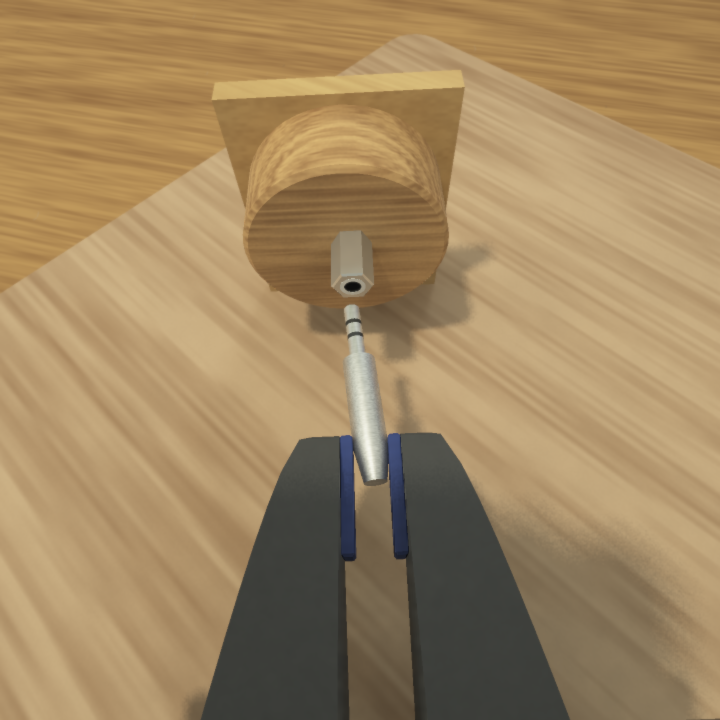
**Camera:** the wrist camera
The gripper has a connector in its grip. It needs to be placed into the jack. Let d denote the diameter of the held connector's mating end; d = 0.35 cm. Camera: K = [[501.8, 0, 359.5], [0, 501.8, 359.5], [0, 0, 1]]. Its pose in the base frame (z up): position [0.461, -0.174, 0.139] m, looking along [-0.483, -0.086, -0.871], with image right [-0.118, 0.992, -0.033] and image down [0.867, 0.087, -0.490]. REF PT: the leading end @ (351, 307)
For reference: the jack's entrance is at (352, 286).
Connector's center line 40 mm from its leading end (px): (375, 479)
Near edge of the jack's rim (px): (352, 281)
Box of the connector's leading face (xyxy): [345, 304, 356, 310]
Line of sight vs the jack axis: 52.3 degrees
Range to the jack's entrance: 11.9 cm
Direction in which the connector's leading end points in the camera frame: [-0.12, -0.87, 0.49]
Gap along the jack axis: 6.1 mm
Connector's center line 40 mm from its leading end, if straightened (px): (356, 481)
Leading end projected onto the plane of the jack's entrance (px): (350, 286)
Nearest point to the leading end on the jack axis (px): (353, 308)
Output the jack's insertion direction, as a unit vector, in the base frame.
[-0.99, -0.15, 0.00]
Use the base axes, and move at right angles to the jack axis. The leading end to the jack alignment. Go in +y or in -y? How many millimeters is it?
+y, 0.5 mm
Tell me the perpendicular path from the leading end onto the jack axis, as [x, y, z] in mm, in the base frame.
[-0.1, 0.5, -0.3]
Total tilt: 5.2 degrees
